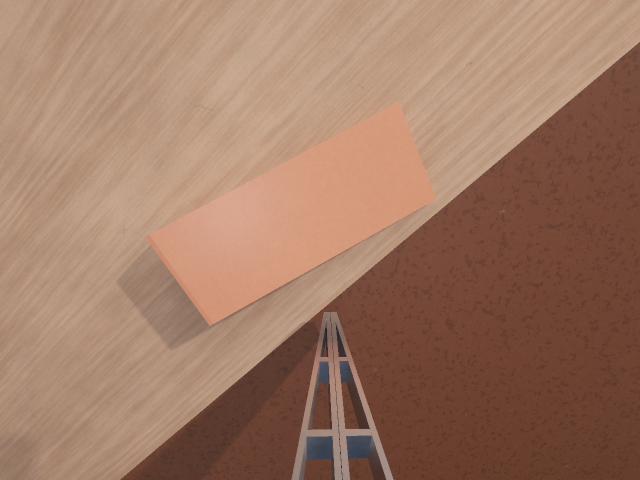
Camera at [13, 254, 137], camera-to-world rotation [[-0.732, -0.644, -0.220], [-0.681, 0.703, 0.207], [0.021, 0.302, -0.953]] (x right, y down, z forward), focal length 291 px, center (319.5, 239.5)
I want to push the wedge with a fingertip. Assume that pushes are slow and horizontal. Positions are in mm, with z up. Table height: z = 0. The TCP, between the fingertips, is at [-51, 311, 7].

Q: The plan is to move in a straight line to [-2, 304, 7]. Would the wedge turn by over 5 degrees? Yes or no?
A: Yes
